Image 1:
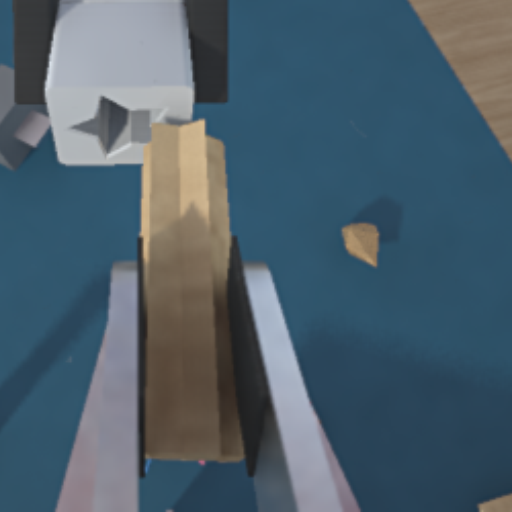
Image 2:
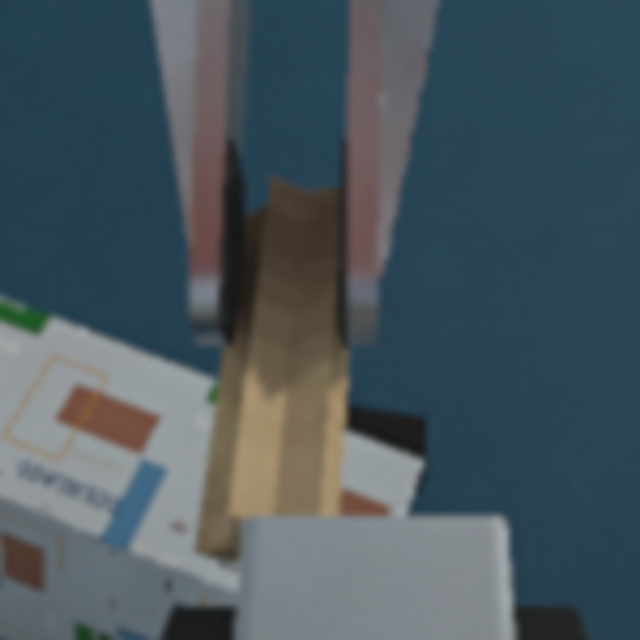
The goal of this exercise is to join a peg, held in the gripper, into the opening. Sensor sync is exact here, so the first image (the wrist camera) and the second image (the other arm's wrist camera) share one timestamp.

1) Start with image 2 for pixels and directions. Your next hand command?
Tilt the peg's back end 2 degrees left and 6 degrees to the near side, pivoting on its tip. Twist it 27 degrees clockwise, as seen from its back end. Move the peg 12.1 mm right and 1.1 mm to the near side. Then slide it straight in.
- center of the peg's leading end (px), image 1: [181, 135]
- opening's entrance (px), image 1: [121, 128]
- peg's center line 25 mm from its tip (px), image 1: [183, 265]
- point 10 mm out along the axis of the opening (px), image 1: [120, 172]
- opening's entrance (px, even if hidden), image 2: [374, 564]
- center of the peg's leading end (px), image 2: [267, 553]
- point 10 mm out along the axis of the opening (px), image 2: [374, 478]
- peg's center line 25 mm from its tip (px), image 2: [286, 367]
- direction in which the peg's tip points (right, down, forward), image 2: [-0.04, 0.66, -0.75]
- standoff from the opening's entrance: 1.4 mm
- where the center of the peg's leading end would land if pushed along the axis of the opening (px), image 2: [266, 566]
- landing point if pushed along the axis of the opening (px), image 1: [181, 130]
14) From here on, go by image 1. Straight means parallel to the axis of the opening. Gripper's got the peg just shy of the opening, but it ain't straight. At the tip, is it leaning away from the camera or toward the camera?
Toward
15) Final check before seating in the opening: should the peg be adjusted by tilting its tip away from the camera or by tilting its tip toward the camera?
It should be adjusted by tilting its tip 6° away from the camera.
